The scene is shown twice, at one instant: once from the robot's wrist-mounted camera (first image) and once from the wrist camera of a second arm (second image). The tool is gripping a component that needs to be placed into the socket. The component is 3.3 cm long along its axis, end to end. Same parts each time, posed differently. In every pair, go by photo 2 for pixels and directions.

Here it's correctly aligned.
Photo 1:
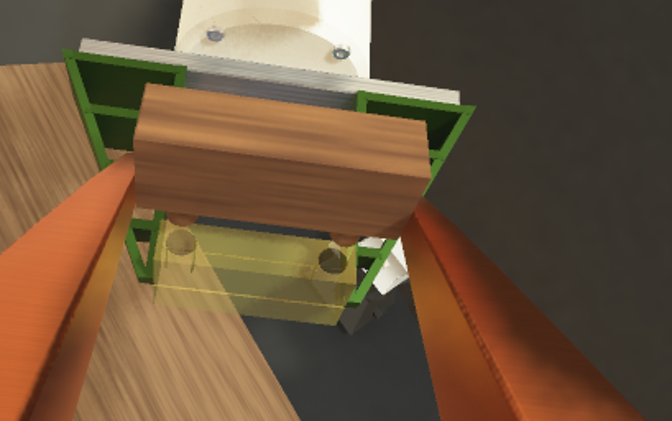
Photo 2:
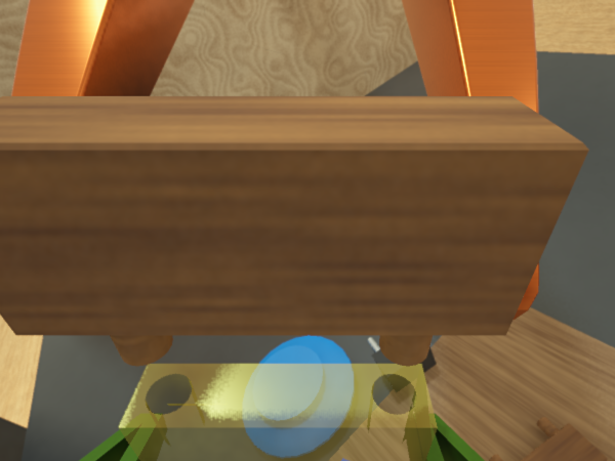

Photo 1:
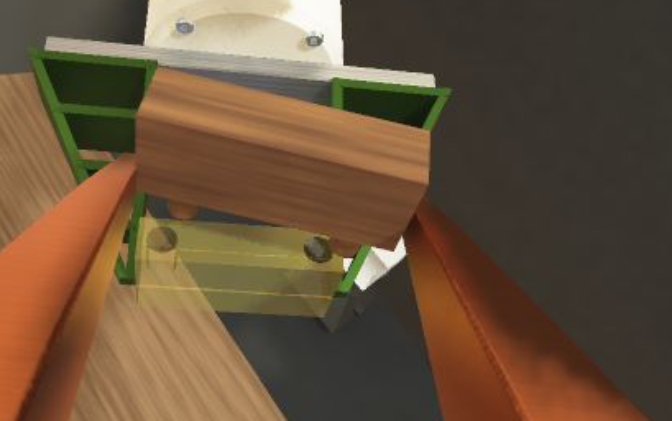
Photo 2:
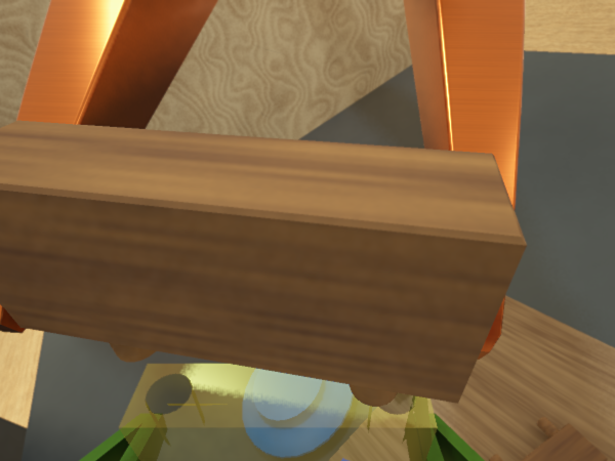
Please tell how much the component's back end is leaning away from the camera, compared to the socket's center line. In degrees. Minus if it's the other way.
-2
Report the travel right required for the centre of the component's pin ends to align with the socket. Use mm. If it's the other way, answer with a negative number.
4
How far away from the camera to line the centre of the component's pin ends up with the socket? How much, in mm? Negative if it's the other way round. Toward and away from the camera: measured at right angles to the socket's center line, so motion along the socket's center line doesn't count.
-1
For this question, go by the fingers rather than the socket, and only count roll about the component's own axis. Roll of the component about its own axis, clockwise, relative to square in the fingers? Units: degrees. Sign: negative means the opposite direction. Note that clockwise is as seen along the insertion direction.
7
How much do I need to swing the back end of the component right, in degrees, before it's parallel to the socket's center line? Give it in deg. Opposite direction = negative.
1
